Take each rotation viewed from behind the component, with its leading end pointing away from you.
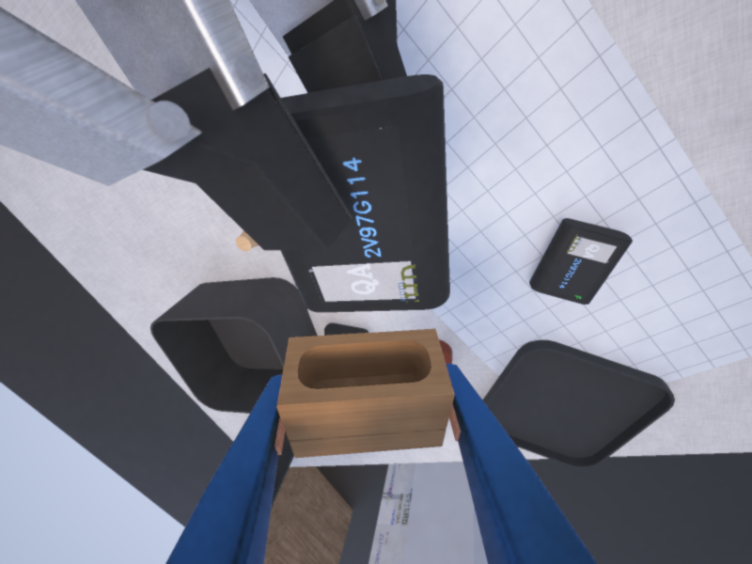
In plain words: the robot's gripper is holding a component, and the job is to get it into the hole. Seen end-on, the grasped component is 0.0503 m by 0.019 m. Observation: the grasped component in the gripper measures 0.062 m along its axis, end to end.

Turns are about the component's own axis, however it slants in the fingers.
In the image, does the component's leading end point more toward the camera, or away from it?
away
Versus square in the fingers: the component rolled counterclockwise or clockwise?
counterclockwise
